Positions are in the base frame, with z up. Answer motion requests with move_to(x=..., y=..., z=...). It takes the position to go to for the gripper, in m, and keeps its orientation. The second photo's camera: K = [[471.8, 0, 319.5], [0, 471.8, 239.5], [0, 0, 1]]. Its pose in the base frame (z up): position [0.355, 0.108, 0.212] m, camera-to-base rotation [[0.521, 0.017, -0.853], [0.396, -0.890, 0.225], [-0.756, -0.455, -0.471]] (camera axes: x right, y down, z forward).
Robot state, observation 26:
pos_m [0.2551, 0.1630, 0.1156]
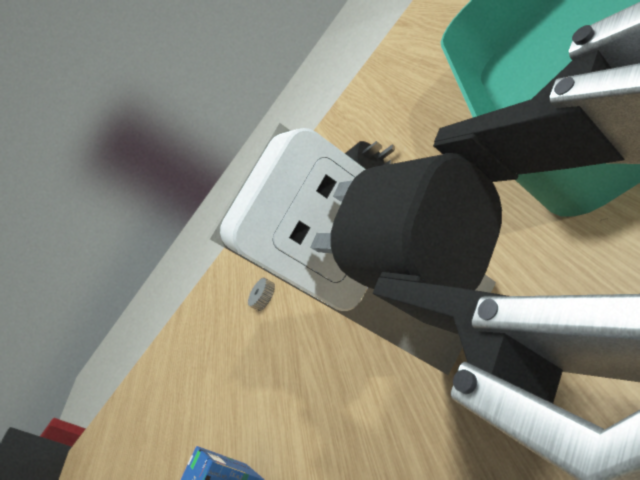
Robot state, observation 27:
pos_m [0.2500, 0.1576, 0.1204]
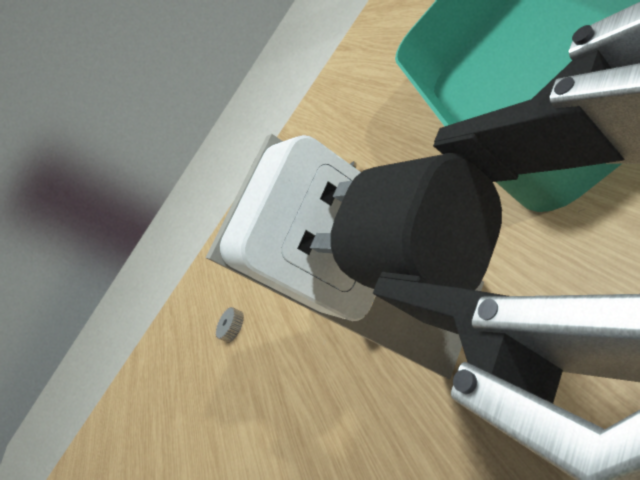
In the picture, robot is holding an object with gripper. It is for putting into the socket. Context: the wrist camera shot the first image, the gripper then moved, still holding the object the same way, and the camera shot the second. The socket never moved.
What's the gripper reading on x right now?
0.2500
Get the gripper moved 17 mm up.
move_to(x=0.2500, y=0.1576, z=0.1374)
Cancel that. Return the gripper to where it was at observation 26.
move_to(x=0.2551, y=0.1630, z=0.1156)
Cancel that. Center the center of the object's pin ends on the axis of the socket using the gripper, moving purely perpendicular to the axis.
move_to(x=0.2500, y=0.1573, z=0.1206)
